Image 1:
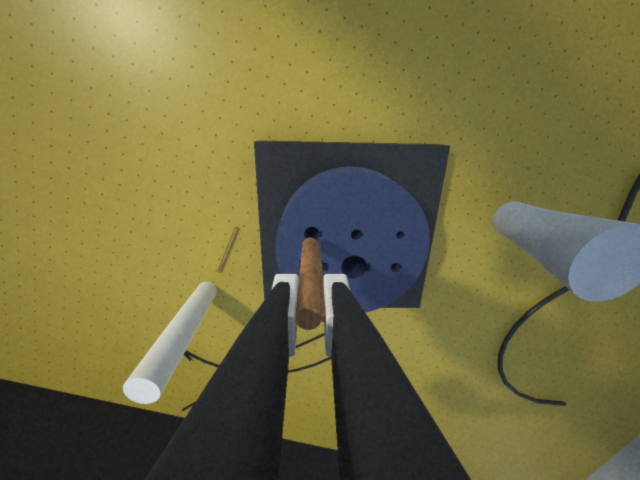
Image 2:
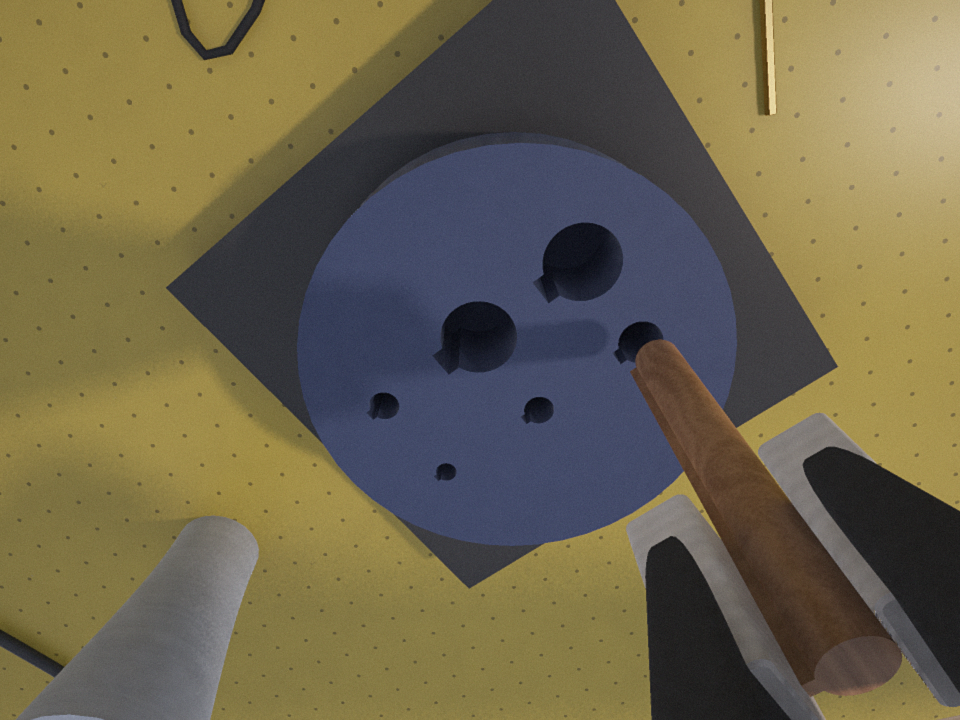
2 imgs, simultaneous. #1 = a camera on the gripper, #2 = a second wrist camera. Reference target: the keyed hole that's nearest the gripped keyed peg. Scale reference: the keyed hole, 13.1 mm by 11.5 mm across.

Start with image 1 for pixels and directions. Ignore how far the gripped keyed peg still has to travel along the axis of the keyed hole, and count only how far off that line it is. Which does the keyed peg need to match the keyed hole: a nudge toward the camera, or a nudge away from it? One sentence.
It needs a nudge toward the camera.
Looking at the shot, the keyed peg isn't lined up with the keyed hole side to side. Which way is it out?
Left
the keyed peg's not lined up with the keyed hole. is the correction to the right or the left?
to the right
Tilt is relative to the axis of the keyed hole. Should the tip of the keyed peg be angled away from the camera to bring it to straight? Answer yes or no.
no
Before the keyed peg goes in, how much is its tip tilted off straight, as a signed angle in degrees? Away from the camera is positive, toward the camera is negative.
+2.9°
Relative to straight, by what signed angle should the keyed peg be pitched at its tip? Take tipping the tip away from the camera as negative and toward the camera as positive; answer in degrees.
+2.9°
